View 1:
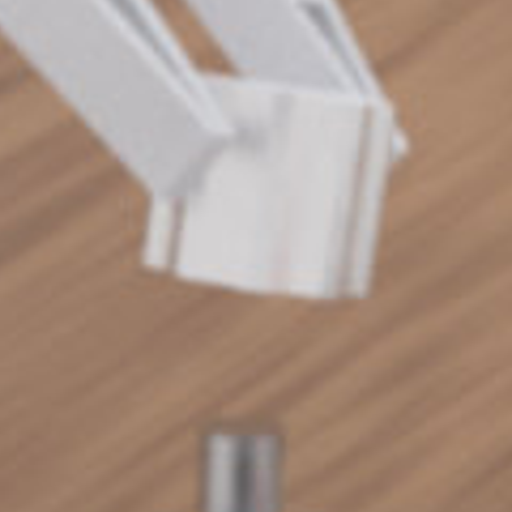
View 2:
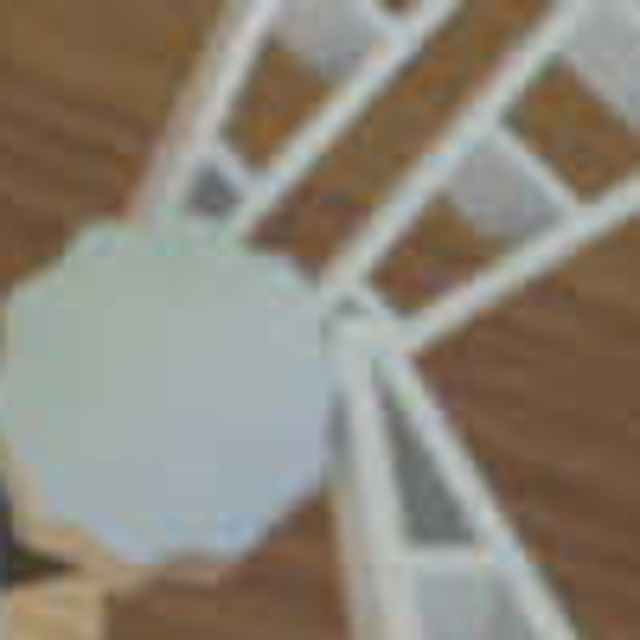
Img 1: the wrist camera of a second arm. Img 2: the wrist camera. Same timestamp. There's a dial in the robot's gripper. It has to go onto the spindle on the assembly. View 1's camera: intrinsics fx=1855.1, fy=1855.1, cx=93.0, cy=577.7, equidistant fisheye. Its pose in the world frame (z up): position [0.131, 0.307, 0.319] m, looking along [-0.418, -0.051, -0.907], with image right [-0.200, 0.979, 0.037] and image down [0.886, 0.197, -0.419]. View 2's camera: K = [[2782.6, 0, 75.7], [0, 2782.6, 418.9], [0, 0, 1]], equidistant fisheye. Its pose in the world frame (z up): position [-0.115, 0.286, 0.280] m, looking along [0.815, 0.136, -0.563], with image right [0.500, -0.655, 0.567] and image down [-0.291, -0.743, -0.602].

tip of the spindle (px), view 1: (242, 426)
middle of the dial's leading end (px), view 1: (255, 273)
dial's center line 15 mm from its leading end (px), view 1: (278, 110)
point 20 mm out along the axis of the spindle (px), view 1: (247, 211)
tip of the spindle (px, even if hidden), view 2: (132, 442)
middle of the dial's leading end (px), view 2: (144, 431)
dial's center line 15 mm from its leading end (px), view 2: (162, 392)
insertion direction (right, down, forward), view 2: [-0.16, 0.10, 0.98]
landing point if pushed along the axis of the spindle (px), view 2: (106, 450)
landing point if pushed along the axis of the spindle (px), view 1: (251, 421)

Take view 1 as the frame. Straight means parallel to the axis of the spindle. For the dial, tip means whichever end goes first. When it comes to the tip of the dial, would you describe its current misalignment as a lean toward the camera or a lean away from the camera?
Toward

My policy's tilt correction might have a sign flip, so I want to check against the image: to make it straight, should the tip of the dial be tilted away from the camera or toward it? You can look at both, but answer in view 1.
The tip should be tilted away from the camera.

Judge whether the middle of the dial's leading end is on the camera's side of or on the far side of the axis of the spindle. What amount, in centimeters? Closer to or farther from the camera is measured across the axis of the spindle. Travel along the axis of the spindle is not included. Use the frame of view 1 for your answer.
far side, 0.17 cm

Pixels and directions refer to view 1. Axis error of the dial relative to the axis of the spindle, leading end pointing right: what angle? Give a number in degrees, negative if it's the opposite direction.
-6.9

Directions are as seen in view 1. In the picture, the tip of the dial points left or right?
left

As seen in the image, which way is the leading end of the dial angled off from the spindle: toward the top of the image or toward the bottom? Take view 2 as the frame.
bottom

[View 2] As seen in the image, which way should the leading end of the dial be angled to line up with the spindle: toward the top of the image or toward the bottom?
top
